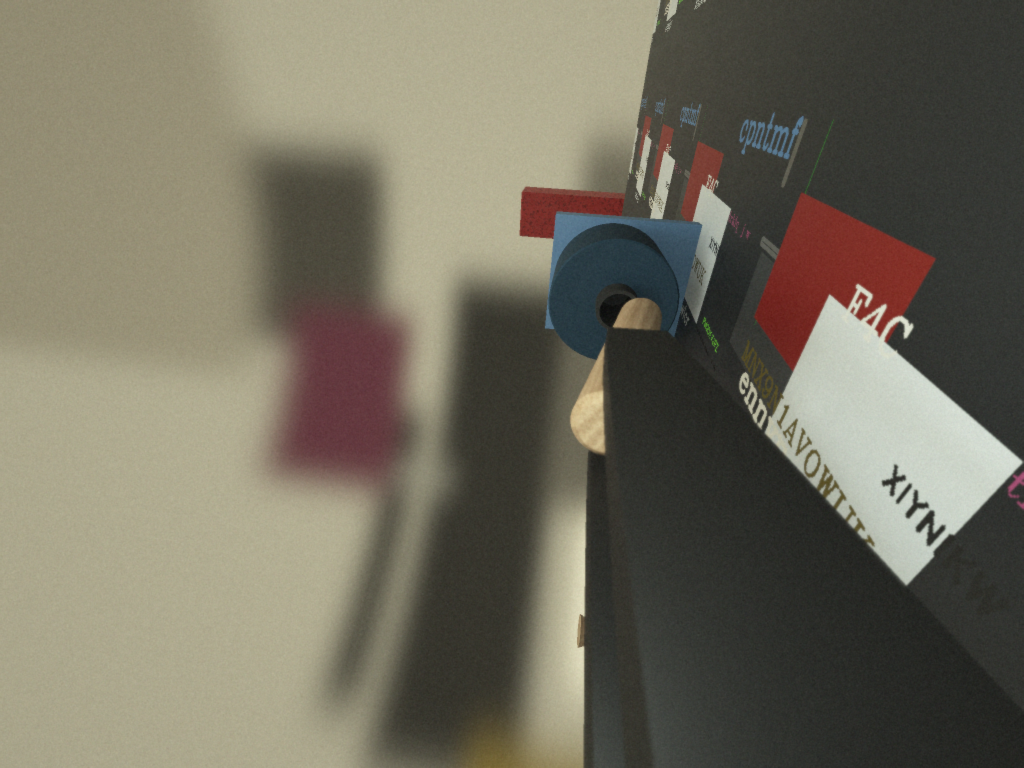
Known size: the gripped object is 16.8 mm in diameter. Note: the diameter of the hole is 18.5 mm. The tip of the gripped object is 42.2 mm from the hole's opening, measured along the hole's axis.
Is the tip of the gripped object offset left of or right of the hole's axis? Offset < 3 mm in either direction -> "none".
Right
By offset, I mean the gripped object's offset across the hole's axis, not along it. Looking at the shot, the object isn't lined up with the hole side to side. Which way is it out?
Right
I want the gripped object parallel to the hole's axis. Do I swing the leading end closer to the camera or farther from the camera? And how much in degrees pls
Closer, 8°
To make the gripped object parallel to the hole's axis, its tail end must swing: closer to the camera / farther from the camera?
Farther
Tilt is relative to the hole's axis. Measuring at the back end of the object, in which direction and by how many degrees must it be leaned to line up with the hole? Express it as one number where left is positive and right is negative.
-9°
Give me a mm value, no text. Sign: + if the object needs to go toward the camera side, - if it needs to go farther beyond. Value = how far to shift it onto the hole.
-10.9
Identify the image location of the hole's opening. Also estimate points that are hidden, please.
[617, 311]
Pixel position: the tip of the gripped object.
[640, 316]
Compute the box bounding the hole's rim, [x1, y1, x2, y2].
[599, 293, 636, 328]
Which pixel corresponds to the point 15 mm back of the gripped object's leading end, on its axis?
[637, 327]
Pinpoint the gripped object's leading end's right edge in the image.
[656, 313]
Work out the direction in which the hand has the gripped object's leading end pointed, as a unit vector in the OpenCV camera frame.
[0.34, -0.38, 0.86]
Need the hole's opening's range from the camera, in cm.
23.3 cm
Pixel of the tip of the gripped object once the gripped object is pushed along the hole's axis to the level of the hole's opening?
[631, 286]
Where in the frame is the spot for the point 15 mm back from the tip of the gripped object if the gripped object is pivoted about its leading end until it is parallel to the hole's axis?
[644, 330]
